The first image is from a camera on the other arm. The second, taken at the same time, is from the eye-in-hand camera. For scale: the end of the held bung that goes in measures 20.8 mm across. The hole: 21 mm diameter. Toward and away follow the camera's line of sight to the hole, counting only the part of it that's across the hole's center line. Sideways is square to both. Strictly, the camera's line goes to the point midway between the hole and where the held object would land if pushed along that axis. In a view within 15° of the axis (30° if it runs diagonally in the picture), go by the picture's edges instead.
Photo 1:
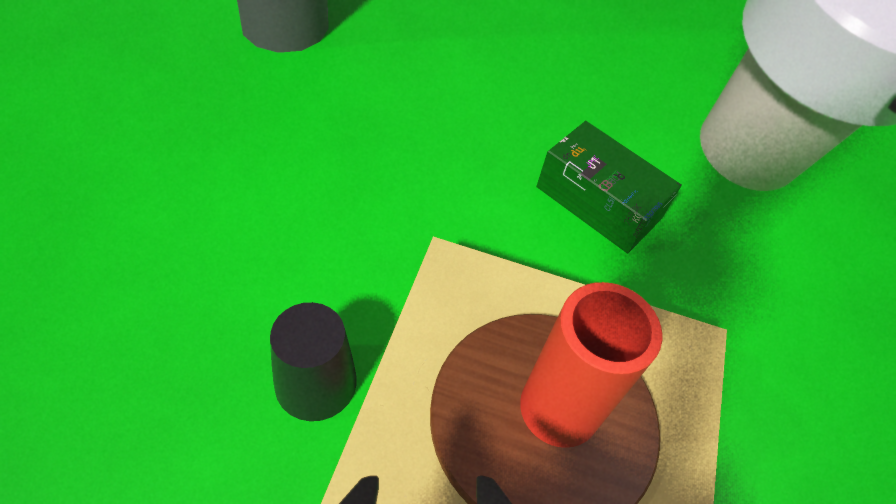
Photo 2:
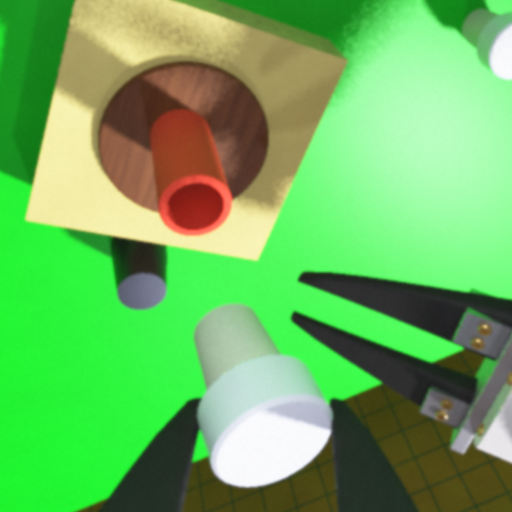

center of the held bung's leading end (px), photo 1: (749, 147)
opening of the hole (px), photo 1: (612, 325)
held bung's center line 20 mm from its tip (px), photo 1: (819, 68)
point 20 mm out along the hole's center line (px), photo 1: (637, 284)
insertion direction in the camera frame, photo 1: [-0.10, 0.56, 0.82]
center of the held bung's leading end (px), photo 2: (226, 329)
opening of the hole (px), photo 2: (195, 207)
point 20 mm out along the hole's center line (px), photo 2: (202, 239)
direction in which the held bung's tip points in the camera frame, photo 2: [-0.37, -0.51, 0.78]
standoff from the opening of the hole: 67.3 mm
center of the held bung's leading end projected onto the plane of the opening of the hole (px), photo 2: (196, 197)
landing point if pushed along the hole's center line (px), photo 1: (628, 327)

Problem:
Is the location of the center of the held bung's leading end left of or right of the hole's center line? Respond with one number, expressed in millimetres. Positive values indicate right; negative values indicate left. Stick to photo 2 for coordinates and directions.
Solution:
+1.1

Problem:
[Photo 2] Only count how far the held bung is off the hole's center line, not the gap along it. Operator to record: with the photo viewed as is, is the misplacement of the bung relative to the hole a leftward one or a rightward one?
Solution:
Rightward

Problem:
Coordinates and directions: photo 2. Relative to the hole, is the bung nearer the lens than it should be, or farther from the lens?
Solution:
Nearer

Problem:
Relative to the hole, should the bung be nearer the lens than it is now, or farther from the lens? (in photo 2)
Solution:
Farther

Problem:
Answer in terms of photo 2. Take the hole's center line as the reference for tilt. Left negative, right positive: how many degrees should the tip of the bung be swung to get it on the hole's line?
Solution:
7.9°
